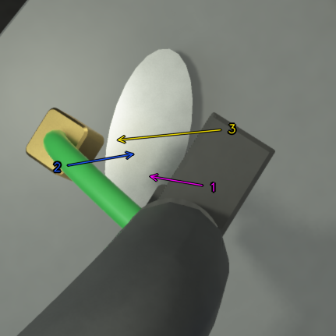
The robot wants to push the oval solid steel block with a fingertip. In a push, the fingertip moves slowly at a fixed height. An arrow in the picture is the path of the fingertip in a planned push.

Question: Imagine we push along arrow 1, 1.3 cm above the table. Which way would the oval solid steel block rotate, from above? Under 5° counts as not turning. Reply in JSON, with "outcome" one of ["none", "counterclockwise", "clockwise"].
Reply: {"outcome": "clockwise"}

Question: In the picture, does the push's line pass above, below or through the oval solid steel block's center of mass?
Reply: Below it

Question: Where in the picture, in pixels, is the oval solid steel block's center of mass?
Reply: (149, 135)

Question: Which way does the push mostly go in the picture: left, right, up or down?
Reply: left

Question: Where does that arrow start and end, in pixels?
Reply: From (202, 185) to (150, 176)
